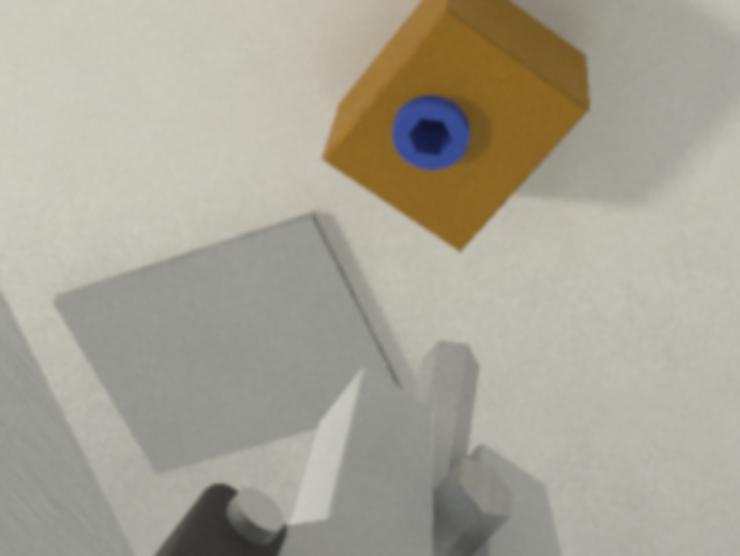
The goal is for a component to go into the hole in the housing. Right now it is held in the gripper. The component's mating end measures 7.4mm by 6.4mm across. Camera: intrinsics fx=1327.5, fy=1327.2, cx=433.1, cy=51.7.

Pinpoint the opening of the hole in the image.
(430, 137)

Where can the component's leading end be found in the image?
(451, 360)

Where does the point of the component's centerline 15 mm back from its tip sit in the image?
(438, 435)

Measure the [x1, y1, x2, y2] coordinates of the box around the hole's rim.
[409, 118, 451, 155]

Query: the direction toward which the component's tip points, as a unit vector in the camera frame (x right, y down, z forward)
[0.11, -0.38, 0.92]

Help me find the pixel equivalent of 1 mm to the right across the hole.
5.5

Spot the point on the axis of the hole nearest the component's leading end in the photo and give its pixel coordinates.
(387, 400)

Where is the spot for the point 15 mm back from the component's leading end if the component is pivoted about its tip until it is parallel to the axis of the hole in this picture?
(443, 439)

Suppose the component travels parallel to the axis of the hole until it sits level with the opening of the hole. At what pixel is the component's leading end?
(476, 105)

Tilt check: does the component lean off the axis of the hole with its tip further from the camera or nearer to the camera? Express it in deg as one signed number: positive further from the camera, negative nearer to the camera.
1

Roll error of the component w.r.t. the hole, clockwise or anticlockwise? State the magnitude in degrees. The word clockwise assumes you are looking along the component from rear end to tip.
anticlockwise, 1°

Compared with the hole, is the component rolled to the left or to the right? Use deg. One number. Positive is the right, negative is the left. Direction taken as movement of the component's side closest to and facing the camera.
-1

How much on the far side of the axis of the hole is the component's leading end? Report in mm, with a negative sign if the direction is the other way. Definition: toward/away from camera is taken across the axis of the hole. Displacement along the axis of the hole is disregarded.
-7.7

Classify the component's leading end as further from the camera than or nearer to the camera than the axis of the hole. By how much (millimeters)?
nearer, 7.7 mm

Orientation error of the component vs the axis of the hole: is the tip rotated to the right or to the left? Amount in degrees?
right, 3°

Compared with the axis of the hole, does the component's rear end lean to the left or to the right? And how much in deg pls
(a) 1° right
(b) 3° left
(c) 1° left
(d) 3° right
b

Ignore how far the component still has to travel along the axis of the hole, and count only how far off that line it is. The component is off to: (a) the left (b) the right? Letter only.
b

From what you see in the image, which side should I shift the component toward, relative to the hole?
The left
